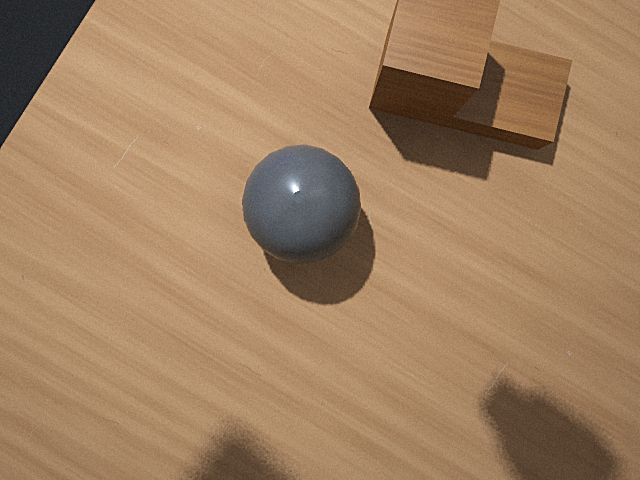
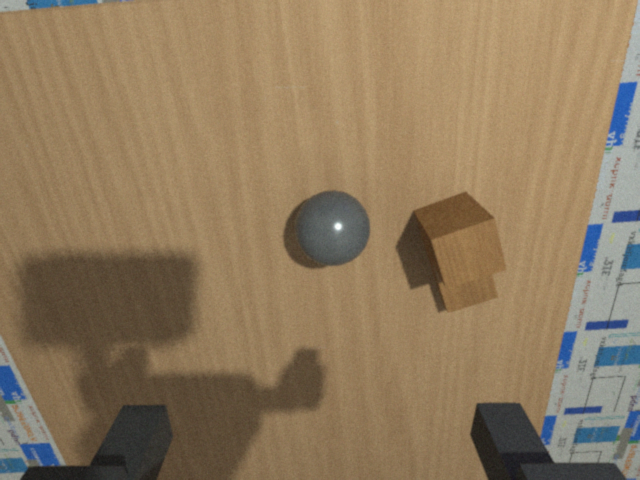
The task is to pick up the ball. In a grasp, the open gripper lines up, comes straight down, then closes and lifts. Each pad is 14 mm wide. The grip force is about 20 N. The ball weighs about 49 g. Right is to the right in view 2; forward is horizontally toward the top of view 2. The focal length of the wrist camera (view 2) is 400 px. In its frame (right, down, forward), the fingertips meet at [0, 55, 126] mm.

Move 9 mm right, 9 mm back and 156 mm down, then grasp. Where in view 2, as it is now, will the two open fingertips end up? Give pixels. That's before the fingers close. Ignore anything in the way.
[264, 236] and [403, 235]

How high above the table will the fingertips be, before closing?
42 mm

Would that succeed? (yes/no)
no
